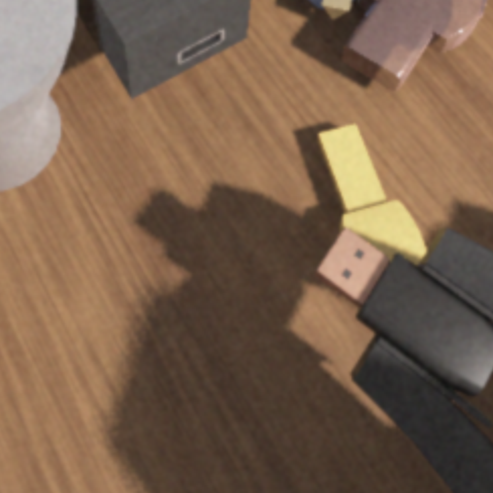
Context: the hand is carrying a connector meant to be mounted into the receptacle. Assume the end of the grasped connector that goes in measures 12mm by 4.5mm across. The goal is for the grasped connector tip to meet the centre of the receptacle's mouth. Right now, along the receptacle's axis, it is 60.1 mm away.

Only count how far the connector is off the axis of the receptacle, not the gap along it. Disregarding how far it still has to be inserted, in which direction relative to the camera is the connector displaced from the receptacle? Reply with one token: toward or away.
toward
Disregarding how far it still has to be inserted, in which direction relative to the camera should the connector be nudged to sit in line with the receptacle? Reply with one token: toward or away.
away
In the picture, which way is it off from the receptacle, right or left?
left
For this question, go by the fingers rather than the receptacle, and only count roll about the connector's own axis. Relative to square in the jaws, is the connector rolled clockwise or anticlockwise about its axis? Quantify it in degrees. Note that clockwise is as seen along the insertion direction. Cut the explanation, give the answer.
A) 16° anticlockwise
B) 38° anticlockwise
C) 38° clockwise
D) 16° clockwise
D
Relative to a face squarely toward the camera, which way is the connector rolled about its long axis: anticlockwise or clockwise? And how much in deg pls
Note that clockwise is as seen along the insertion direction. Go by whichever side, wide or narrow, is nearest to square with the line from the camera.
clockwise, 15°
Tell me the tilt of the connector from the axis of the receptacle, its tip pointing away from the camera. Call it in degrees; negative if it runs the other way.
-10
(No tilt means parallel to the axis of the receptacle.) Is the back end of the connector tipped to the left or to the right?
right
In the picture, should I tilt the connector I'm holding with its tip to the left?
No
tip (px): (329, 250)
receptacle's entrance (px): (201, 46)
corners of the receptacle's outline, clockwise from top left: (180, 52), (221, 31), (221, 40), (180, 61)
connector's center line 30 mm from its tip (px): (447, 337)
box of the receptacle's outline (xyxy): [180, 31, 221, 61]
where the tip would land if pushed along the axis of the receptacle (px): (193, 46)
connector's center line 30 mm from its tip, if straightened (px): (414, 376)
